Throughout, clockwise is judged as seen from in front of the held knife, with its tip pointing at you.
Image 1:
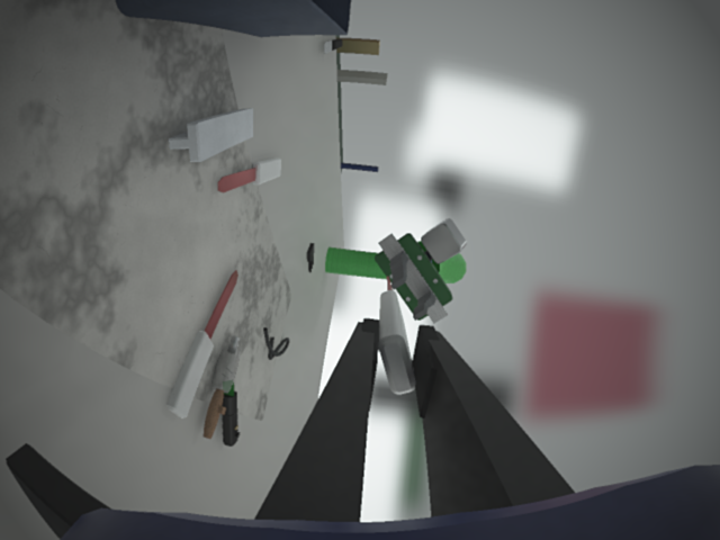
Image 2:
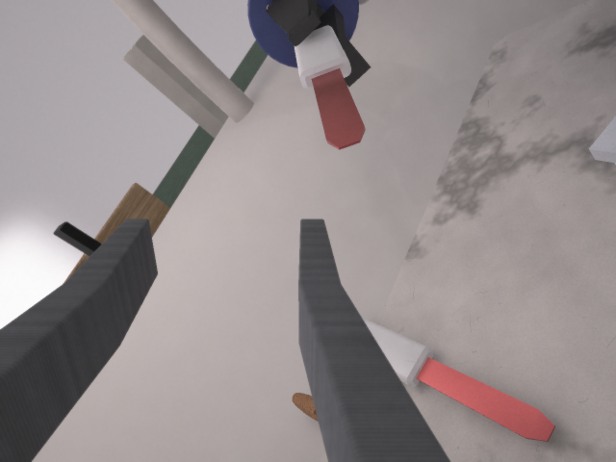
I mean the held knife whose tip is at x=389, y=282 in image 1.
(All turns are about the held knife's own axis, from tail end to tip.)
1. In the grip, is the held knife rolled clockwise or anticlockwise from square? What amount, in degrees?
clockwise, 23°

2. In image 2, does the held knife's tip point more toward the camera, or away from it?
toward

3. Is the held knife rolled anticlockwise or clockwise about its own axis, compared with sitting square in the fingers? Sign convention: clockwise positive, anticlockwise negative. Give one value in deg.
23
